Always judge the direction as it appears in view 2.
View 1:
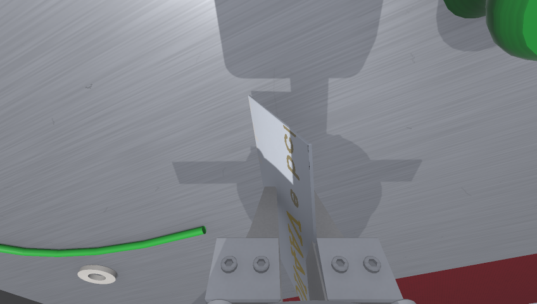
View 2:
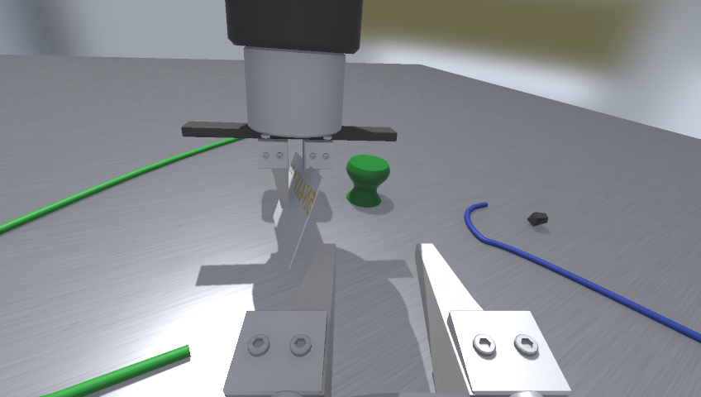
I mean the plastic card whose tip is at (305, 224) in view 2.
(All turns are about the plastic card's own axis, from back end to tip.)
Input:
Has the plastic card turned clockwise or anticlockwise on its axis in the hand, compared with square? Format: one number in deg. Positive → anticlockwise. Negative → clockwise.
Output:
-19.3
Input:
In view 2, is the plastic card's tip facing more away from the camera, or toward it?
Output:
Toward
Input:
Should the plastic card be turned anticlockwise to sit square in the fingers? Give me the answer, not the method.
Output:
Yes
